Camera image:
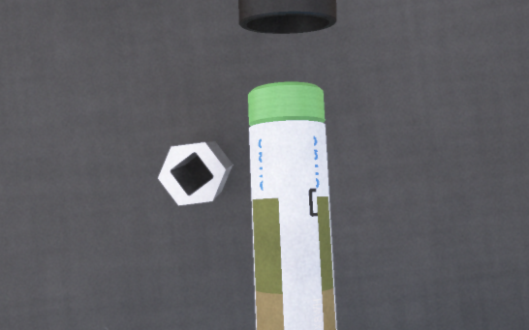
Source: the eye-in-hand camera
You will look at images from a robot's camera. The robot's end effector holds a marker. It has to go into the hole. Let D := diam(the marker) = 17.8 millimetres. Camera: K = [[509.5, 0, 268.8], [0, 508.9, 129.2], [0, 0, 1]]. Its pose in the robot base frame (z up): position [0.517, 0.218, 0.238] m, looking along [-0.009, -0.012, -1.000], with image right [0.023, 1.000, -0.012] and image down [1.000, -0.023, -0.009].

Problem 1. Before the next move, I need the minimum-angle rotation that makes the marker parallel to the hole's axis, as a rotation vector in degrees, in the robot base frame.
[0, 8, -1]
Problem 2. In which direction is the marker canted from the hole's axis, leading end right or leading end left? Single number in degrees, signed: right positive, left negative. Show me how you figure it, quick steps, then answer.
Leading end at (285, 90)
50 mm back along its center line: (295, 309)
If it were straight, that would be at (290, 301)
The difference has a component of 4.9 px right
At about 4.37 px/mm, that's 4.9 / 4.37 = 1.1 mm
Its rear end leans asin(1.1 / 50) = 1° that way, so its leading end points left
So: -1
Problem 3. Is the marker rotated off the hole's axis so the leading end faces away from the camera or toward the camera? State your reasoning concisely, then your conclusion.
Leading end at (285, 90)
50 mm back along its center line: (295, 309)
If it were straight, that would be at (290, 301)
The difference has a component of 10.9 px toward the camera
At about 1.48 px/mm, that's 10.9 / 1.48 = 7.4 mm
Its rear end leans asin(7.4 / 50) = 9° that way, so its leading end points away from the camera
So: away
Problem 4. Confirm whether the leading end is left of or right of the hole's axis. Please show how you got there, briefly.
Leading end at (285, 90), hole at (287, 24)
Gap along the axis ≈ 15.3 mm
Pushed straight in, it lands at (283, 25)
Its miss has a component of 4.0 px left
Scale that way ≈ 4.24 px/mm
Offset = 4.0 / 4.24 = 0.9 mm
So: left
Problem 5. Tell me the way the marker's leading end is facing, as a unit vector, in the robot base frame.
[-0.99, -0.02, -0.14]
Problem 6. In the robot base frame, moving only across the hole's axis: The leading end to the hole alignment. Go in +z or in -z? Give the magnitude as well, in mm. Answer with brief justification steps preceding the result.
Move right ≈ 0.9 mm, along [0.00, 1.00, 0.03]
Move away from the camera ≈ -0.9 mm, along [0.00, 0.03, -1.00]
z: 0.9 × 0.03 + -0.9 × -1.0 = 0.9 mm
So: 0.9 mm +z
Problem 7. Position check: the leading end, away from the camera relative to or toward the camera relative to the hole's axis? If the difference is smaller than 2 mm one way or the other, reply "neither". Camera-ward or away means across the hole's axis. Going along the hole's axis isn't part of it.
neither
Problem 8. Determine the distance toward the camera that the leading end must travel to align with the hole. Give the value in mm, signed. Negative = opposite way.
0.9
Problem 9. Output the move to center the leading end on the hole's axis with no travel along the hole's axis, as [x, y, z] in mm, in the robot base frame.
[0.0, 0.9, 0.9]
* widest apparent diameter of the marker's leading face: 67 px
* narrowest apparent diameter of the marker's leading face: 15 px
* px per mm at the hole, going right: 4.3
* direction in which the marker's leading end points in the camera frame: [-0.04, -0.99, 0.15]
